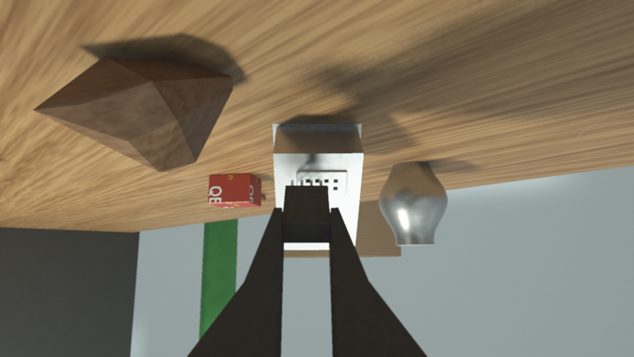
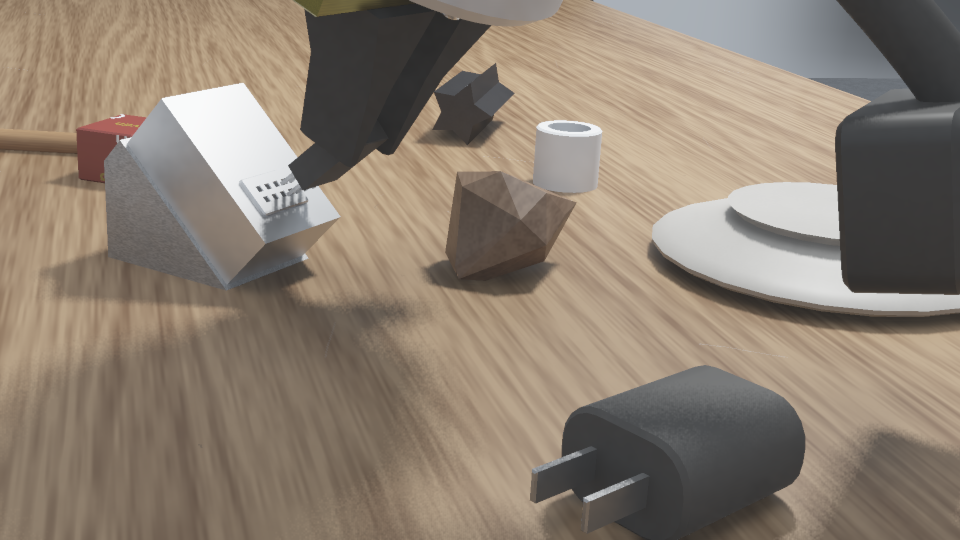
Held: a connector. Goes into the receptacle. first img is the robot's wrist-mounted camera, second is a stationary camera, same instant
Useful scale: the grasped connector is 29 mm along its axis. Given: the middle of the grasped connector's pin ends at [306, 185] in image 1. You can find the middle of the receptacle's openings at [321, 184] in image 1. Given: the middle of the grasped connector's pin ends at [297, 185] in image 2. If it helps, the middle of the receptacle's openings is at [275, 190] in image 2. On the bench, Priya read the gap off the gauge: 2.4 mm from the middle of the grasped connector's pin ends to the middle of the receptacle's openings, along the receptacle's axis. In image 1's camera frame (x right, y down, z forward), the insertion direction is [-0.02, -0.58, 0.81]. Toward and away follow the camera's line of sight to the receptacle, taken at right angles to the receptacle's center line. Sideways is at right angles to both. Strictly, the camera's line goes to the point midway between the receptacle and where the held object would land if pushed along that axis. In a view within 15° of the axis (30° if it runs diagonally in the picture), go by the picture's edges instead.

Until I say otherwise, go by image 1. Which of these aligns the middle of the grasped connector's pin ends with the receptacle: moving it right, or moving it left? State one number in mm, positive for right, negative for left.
5.7
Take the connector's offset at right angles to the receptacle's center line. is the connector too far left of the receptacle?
yes
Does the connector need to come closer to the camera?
No.
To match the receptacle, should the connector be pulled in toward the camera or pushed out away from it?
Pushed out
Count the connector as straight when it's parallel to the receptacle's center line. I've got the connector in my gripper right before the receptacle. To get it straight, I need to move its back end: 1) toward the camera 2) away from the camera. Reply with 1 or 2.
2
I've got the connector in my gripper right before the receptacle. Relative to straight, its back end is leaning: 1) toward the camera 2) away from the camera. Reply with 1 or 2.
1
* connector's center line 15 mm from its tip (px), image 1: [306, 207]
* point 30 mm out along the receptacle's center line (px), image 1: [324, 240]
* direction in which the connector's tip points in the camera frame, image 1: [-0.02, -0.49, 0.87]
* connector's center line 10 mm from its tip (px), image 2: [319, 167]
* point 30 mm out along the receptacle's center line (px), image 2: [337, 122]
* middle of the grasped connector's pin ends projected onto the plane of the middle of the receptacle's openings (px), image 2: [292, 190]
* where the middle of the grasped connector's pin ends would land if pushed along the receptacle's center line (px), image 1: [306, 181]
